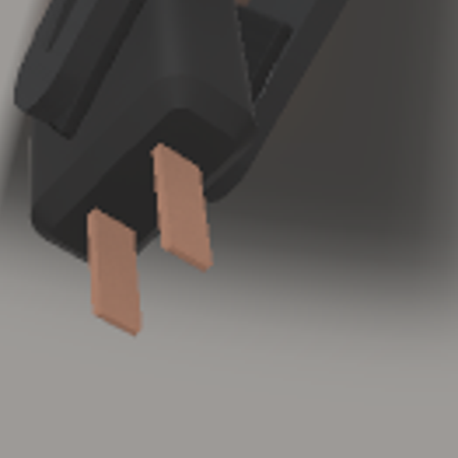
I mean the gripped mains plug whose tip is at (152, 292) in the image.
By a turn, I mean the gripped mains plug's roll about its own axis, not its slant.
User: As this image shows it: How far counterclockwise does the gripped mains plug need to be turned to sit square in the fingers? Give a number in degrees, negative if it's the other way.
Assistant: 6
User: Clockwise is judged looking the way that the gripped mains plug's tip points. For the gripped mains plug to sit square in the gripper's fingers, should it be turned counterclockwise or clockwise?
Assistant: Clockwise
